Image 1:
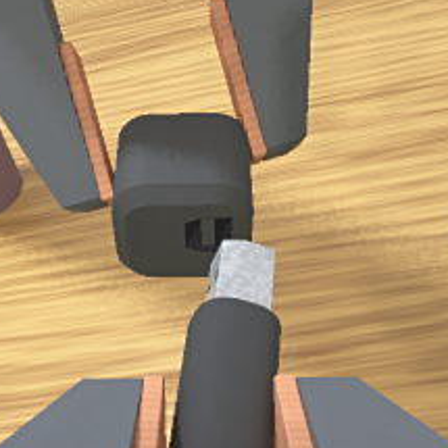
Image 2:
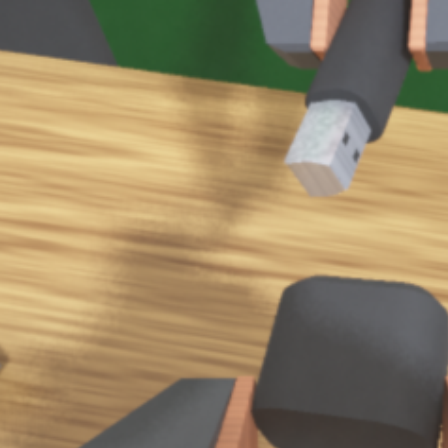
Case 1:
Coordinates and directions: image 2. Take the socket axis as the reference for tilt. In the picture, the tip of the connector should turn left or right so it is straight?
right
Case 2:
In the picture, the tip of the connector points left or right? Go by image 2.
left
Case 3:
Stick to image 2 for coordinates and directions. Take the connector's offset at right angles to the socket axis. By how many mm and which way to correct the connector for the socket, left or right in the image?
7 mm right
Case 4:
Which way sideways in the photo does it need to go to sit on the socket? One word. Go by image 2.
right
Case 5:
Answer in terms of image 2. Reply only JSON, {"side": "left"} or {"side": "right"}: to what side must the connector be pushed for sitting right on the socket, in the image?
{"side": "right"}
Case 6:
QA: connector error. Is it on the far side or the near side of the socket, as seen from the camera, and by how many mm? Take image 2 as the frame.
Near side, 8 mm
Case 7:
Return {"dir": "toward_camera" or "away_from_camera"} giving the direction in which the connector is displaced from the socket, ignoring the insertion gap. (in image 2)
{"dir": "toward_camera"}
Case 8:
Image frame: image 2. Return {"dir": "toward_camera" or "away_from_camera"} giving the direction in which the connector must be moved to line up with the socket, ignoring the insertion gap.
{"dir": "away_from_camera"}
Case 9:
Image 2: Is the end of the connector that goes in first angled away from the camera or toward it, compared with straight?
away
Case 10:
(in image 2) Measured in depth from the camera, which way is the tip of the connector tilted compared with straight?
Away from the camera
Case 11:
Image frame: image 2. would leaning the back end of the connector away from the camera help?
yes
